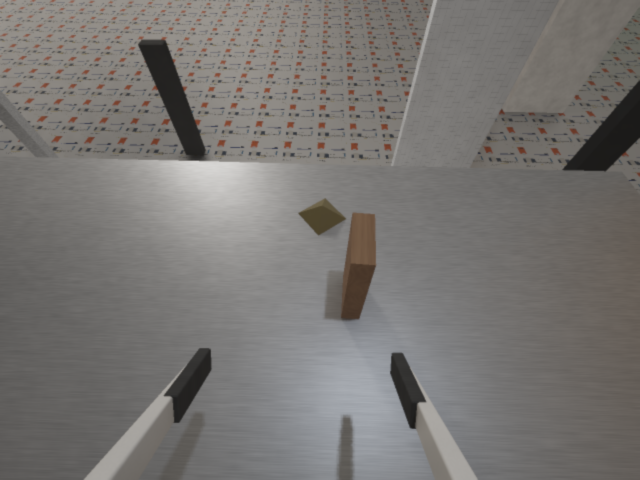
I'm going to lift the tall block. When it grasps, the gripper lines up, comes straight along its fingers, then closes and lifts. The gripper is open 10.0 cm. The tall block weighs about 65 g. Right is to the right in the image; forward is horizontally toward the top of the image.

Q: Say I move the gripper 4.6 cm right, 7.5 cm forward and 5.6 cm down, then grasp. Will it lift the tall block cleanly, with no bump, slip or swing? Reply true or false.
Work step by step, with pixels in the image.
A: Open fingertips: (302, 284) and (420, 286)
Their height above the table: 7.6 cm
Way in: clear.
The fingers overlap it by 0.7 cm from their tips.
Width at the pads: 1.8 cm
Once gripped, the pads press on it head-on.
Weight: about 65 g
Center of mass: (356, 271)
The pads can hold that.
Answer: true

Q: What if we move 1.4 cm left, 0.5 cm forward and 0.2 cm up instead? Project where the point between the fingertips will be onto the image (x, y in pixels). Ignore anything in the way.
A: (276, 351)

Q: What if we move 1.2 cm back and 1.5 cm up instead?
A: (298, 378)

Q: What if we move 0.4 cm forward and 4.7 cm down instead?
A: (304, 371)

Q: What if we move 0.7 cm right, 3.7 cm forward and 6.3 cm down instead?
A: (314, 332)
